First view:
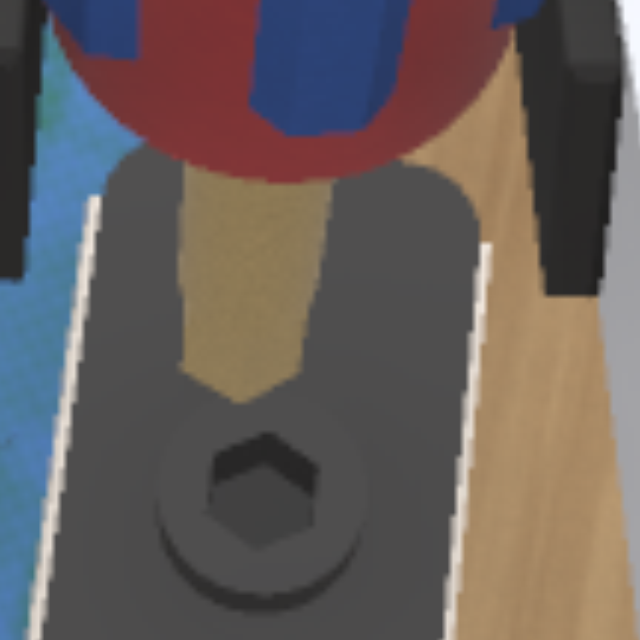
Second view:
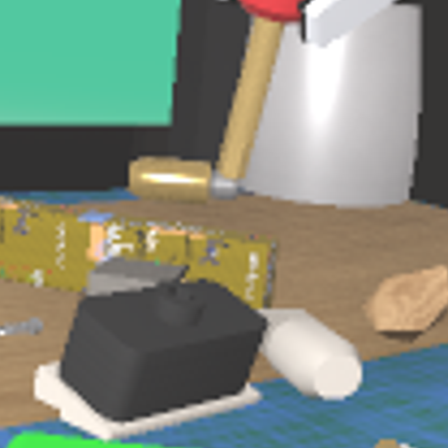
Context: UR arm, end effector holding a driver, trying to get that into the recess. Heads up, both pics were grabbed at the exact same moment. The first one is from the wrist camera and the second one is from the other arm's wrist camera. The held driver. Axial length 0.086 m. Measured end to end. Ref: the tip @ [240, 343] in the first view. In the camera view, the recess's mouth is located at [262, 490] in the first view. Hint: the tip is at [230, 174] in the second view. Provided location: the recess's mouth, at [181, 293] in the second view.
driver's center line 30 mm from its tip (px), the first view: [266, 107]
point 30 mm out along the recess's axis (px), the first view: [278, 359]
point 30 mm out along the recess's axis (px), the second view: [217, 186]
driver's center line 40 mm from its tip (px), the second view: [271, 18]
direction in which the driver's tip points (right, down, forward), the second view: [-0.21, 0.92, 0.32]
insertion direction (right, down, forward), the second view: [-0.28, 0.92, 0.26]
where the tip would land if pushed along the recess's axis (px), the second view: [188, 297]
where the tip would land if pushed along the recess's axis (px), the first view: [227, 495]

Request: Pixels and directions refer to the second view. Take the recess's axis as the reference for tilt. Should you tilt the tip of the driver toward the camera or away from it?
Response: toward

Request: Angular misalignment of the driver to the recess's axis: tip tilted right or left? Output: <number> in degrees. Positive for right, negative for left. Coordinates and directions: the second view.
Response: 4

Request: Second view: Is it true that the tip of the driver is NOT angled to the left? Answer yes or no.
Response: yes

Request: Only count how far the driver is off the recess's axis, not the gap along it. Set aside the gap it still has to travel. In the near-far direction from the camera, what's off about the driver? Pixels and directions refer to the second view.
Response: It's too near the camera.

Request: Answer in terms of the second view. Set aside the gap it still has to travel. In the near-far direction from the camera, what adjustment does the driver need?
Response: Move it farther from the camera.

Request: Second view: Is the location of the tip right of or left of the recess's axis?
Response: right

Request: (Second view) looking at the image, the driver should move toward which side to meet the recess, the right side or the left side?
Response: the left side

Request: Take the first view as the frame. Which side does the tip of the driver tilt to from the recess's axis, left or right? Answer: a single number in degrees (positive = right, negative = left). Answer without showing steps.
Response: -1
